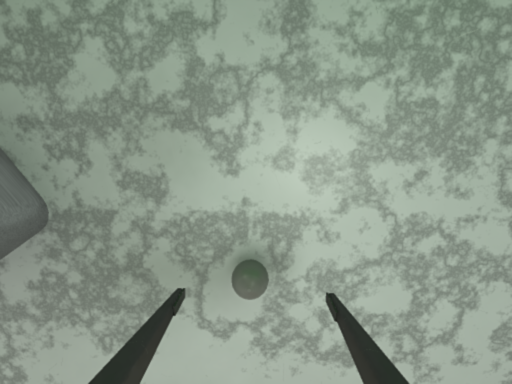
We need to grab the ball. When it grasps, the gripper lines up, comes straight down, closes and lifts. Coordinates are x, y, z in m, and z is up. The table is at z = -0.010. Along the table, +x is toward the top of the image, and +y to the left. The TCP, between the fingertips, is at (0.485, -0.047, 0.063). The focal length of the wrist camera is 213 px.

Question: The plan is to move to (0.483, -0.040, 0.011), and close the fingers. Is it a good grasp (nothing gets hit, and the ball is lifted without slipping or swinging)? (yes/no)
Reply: no

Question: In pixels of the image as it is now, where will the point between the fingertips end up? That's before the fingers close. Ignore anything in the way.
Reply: (249, 262)

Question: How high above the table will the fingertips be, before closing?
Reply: 0.021 m
